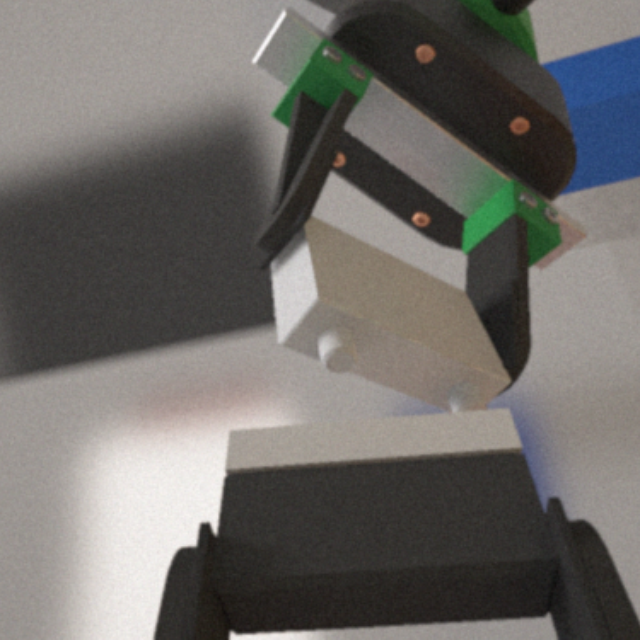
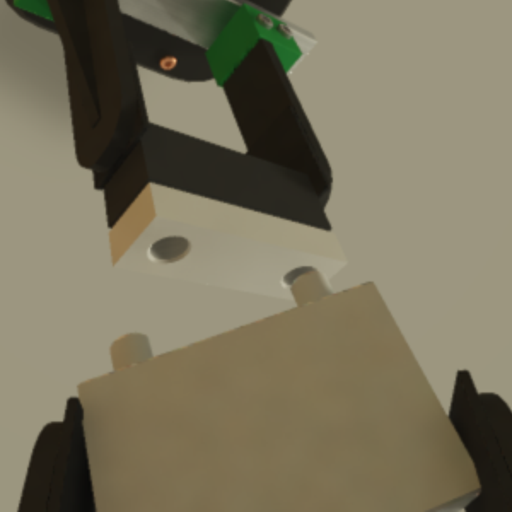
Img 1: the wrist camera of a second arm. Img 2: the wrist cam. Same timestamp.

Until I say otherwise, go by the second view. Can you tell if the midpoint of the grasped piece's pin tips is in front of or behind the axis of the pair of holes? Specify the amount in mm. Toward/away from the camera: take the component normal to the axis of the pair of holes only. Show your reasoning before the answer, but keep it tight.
The second view: leading end at (219, 309), pair of holes at (239, 264)
The first view: leading end at (409, 390), pair of holes at (369, 446)
Let g be the gap along the axis, d the offset away from the second view's camera, and s the offset to the right in the second view
s ≈ -5.2 mm
In the second view it looks 5.6 mm out along the axis: 0.86 g + 0.52 d + 0.01 s = 5.6
In the first view it looks 8.7 mm out along the axis: 0.81 g - 0.42 d + 0.41 s = 8.7
Solving: g = 10.2 mm, d = -6.1 mm
So: in front, 6.1 mm
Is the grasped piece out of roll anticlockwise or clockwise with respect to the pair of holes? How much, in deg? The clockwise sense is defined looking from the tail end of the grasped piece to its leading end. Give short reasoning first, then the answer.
Across its leading end, its midline runs from (109, 347) to (323, 273)
Matched to the pair of holes, that would run from (123, 305) to (297, 312)
So it's rolled about 40° anticlockwise
So: anticlockwise, 40°
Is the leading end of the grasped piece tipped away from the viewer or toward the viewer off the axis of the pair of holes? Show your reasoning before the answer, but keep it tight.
If it were straight, the grasped piece would be seen about 62° from end-on
It's seen about 66° from end-on
Its tail end leans 66 - 62 = 4° away from the viewer, so its leading end points toward the viewer
So: toward
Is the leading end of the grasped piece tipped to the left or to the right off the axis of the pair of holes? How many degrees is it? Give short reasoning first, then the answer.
Leading end at (219, 309)
20 mm back along its center line: (265, 442)
If it were straight, that would be at (254, 443)
The difference has a component of 10.7 px to the right
At about 7.32 px/mm, that's 10.7 / 7.32 = 1.5 mm
Its tail end leans asin(1.5 / 20) = 4° that way, so its leading end points to the left
So: left, 4°
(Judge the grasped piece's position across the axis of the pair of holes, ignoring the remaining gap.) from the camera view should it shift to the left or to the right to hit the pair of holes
to the right
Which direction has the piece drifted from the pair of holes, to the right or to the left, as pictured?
It has drifted to the left.
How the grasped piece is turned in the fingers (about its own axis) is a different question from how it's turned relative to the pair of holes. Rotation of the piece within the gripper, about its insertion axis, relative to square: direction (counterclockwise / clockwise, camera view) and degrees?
clockwise, 2°
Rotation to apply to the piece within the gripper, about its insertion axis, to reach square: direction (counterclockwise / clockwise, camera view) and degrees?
counterclockwise, 2°
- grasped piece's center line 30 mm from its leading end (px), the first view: (375, 284)
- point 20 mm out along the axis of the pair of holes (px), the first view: (360, 356)
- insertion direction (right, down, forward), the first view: [0.00, 0.54, -0.84]
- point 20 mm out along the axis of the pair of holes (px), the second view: (272, 374)
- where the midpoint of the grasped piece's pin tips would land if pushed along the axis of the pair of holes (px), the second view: (205, 255)
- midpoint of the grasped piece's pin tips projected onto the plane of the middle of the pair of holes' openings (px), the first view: (418, 440)
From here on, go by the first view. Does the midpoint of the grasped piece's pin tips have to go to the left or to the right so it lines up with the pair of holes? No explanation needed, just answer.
left
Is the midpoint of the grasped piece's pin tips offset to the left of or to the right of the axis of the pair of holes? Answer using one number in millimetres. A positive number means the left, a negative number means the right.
-8.0
